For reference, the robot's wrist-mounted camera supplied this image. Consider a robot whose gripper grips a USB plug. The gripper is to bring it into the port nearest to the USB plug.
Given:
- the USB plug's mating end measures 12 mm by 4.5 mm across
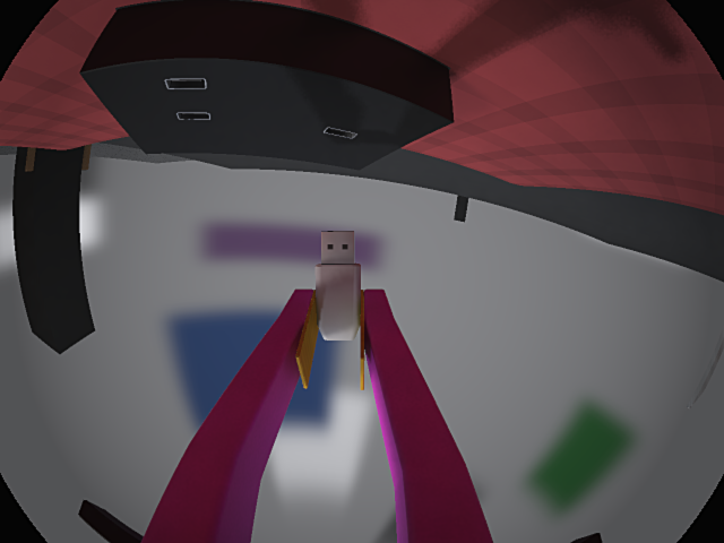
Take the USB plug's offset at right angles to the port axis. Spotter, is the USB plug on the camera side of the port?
Yes
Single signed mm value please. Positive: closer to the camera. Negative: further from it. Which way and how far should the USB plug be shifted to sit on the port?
-4.2
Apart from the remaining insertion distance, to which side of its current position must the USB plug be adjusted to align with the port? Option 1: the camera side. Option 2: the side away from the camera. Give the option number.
2
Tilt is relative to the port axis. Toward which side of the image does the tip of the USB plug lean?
Left
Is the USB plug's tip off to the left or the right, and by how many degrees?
The left, 3°
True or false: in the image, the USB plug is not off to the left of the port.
True
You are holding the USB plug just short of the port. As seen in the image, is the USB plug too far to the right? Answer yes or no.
Yes
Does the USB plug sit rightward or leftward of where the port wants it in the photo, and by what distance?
Rightward, 1.5 mm
